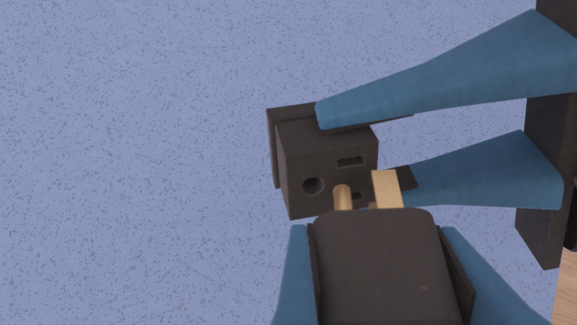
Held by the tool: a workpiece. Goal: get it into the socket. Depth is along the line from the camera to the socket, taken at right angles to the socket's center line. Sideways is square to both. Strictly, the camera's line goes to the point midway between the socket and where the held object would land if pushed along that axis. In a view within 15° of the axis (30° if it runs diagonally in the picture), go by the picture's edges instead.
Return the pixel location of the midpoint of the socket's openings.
(333, 183)
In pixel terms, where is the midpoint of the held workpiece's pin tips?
(362, 187)
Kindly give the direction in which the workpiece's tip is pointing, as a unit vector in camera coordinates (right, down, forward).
[-0.01, -0.69, 0.73]
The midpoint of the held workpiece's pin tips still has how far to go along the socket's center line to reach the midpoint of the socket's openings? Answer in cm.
0.32 cm
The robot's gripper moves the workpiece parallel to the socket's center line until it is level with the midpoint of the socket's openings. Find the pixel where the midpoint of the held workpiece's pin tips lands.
(359, 180)
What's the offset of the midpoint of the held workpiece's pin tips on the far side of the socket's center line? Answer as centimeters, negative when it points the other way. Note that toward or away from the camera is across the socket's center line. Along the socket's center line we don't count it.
0.33
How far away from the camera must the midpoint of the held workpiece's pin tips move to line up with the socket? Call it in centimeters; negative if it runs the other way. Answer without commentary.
-0.33
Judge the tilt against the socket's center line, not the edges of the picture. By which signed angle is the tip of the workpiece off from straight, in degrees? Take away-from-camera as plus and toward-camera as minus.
-3°
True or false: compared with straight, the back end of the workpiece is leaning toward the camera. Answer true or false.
false
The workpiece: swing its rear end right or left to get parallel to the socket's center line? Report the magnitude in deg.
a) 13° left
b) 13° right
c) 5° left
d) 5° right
b
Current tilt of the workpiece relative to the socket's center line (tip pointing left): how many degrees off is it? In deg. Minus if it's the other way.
-13
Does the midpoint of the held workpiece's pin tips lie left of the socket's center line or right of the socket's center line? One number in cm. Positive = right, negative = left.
0.69
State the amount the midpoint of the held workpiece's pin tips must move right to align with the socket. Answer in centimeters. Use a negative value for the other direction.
-0.69
